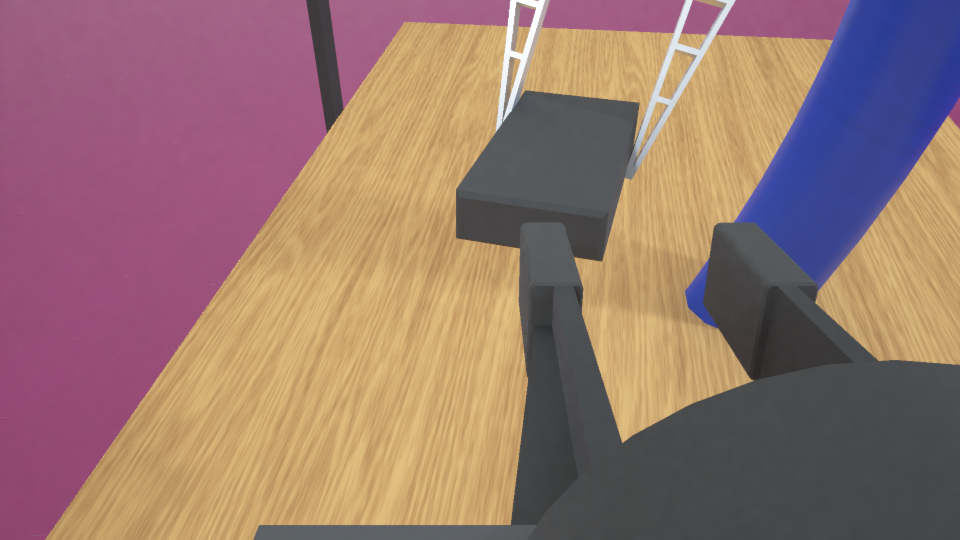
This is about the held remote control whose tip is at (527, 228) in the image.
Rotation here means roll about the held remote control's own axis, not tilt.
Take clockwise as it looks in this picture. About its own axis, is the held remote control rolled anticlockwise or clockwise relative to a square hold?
Anticlockwise
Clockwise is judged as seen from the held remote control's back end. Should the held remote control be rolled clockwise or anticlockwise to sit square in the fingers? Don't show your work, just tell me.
Anticlockwise
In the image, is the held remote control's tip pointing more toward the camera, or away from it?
Toward
